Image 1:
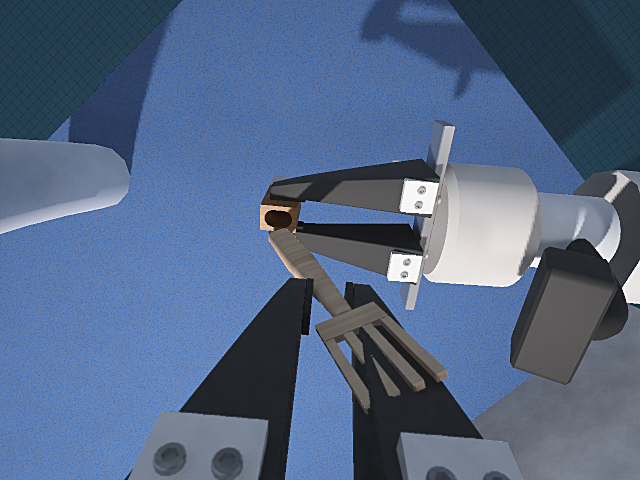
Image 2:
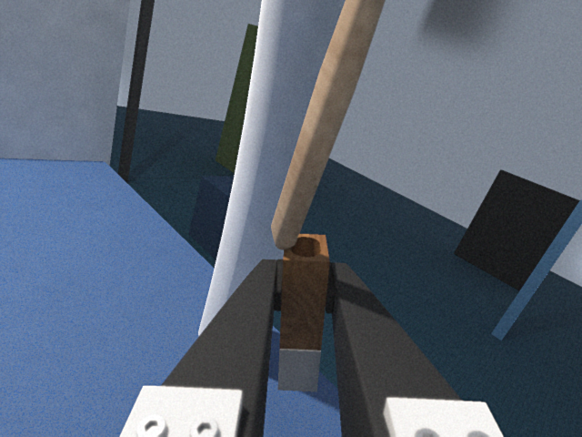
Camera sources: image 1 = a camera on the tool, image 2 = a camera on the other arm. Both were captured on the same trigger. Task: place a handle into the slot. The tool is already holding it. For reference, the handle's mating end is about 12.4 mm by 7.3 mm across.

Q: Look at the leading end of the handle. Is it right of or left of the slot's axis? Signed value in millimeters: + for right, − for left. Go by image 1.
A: 2.6
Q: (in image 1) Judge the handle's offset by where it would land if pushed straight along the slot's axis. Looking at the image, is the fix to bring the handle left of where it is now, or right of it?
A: The fix is to bring it left.
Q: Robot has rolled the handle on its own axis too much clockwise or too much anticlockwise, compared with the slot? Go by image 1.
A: anticlockwise
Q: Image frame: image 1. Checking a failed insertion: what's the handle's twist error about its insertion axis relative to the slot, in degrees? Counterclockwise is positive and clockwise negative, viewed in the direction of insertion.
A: 19.8°
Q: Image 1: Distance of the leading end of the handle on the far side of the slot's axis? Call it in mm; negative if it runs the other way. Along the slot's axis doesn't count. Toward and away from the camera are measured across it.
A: 8.4
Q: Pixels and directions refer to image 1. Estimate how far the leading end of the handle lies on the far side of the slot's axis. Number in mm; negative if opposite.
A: 8.4
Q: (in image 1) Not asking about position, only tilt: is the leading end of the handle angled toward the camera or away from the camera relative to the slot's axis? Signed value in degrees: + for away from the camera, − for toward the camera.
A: 17.3
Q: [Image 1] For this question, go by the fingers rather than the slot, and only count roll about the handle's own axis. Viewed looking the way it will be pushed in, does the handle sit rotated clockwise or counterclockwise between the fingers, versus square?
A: counterclockwise
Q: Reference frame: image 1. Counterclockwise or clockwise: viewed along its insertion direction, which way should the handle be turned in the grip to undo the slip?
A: It should be turned clockwise in the grip.
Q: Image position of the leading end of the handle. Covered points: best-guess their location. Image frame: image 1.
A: [278, 234]
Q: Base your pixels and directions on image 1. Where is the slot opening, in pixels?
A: [278, 219]
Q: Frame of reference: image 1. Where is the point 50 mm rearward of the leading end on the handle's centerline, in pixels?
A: [297, 258]
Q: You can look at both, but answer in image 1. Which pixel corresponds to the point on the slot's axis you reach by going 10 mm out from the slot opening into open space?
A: [275, 226]
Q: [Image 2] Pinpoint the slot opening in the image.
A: [305, 246]
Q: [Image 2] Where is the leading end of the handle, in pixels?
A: [280, 242]
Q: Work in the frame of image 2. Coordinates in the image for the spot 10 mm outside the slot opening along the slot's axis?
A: [307, 219]
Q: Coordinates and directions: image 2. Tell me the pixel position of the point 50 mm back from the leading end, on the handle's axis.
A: [328, 104]
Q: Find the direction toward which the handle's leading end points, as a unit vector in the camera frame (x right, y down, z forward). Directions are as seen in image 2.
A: [-0.26, 0.74, 0.62]
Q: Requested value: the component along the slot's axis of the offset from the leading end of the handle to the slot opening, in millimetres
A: 1.5 mm
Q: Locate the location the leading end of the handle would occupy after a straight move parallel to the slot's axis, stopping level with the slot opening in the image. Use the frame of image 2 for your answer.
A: [280, 245]
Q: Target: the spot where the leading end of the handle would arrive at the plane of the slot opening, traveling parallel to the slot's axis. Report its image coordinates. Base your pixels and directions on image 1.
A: [278, 233]
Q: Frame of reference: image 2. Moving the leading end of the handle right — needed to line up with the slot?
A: yes
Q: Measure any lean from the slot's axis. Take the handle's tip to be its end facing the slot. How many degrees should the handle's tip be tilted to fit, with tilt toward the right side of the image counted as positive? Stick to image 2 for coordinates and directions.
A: 13.4°
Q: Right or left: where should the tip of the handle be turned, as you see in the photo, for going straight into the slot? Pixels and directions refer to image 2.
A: right
